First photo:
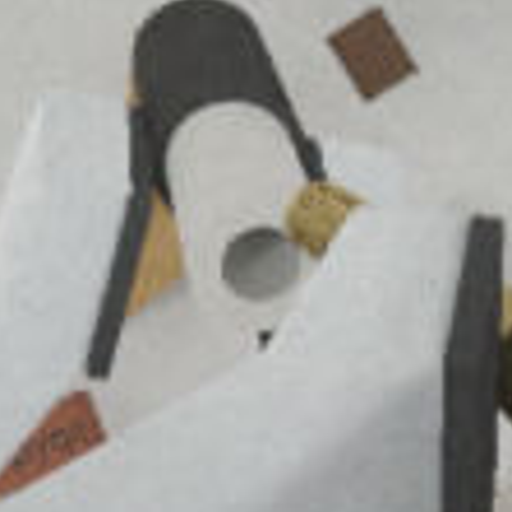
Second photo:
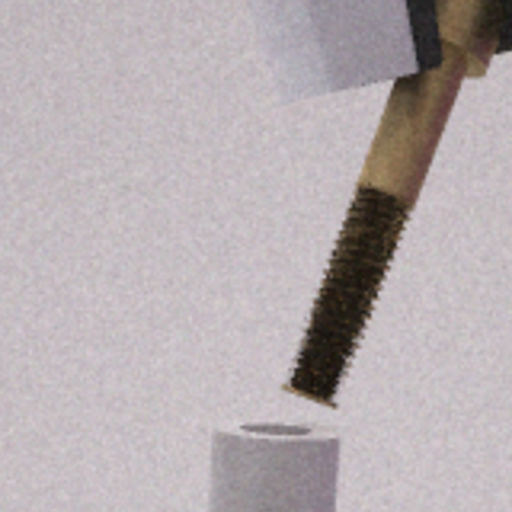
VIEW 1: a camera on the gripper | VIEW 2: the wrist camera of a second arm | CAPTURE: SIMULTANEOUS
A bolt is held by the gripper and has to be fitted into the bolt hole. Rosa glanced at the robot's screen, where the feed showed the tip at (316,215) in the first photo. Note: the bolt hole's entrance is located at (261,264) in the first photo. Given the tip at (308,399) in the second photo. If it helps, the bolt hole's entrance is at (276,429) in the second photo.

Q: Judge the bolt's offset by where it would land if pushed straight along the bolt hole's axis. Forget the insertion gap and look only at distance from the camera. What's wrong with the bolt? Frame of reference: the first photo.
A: Too close to the camera.
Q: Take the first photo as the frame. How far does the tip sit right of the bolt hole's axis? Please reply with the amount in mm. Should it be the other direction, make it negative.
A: 5
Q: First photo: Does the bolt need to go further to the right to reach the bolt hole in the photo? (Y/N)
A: N
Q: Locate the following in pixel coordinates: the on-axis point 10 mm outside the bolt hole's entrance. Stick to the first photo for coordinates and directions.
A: (277,316)
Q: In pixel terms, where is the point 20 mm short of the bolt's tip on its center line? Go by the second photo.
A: (385,195)
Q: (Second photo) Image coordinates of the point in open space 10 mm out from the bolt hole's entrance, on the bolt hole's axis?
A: (283,315)
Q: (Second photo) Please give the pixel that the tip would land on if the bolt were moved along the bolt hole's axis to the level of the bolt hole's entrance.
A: (306,422)
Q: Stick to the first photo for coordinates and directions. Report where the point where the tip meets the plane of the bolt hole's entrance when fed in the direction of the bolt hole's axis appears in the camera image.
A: (312,205)
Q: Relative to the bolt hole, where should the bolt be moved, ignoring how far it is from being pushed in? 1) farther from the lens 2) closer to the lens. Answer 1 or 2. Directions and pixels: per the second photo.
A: 2
